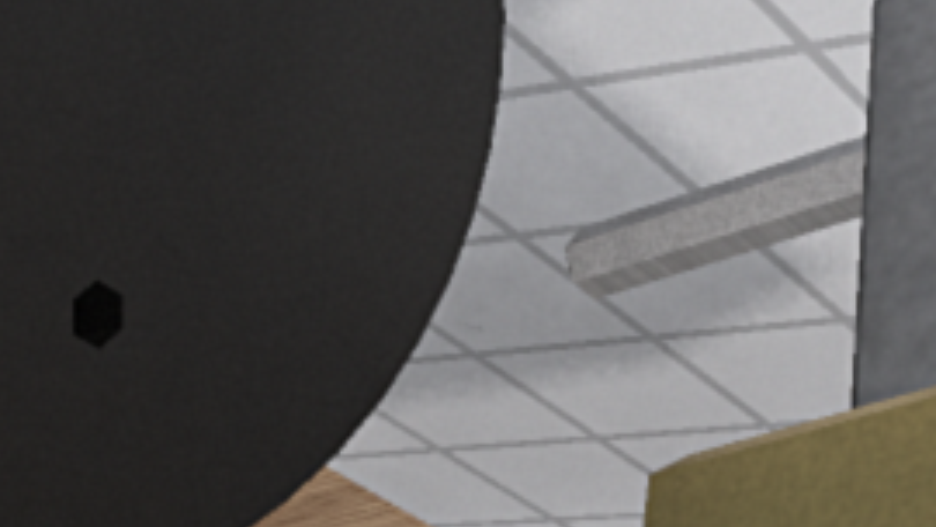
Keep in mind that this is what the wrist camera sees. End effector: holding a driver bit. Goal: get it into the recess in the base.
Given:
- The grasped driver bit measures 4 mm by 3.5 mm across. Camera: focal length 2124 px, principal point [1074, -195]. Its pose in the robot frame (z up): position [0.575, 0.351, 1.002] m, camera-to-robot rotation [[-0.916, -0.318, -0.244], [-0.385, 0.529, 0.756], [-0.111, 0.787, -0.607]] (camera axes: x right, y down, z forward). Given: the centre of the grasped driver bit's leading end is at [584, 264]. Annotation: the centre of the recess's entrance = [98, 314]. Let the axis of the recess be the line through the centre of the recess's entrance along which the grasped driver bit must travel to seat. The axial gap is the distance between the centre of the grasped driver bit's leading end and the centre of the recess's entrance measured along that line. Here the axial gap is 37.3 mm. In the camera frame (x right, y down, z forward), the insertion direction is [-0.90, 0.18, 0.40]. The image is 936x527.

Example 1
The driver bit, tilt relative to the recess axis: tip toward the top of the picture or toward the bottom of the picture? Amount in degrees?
Down, 9 degrees
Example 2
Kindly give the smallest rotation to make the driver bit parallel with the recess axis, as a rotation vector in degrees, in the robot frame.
[-7, 6, -2]
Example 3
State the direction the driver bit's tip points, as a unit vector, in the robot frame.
[0.63, 0.76, 0.16]
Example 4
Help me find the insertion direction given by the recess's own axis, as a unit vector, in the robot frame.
[0.67, 0.74, 0.00]
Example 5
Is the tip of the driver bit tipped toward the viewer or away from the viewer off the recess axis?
Toward
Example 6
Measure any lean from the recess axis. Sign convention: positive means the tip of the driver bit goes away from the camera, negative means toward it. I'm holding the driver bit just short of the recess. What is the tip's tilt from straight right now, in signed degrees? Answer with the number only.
-3
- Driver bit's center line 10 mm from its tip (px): [738, 215]
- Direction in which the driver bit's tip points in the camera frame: [-0.89, 0.33, 0.32]
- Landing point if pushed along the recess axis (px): [95, 321]
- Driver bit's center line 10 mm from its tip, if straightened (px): [738, 246]
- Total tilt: 10 degrees
